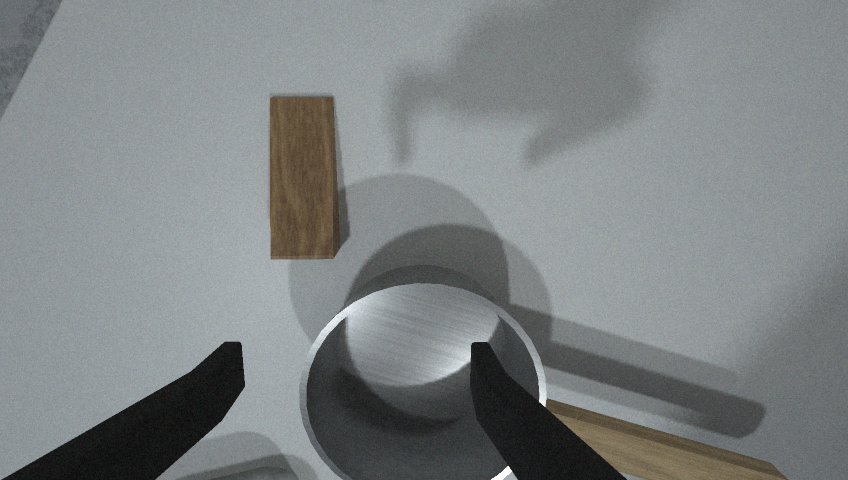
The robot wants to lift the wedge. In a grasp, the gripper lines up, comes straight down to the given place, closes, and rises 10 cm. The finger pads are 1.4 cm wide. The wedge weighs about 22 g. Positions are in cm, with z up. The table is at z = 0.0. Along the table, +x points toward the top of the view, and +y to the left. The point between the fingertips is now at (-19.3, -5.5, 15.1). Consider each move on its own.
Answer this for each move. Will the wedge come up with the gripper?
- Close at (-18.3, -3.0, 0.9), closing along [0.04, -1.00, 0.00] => No.
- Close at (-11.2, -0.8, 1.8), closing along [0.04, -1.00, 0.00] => No.
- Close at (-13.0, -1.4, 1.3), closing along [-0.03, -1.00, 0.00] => No.
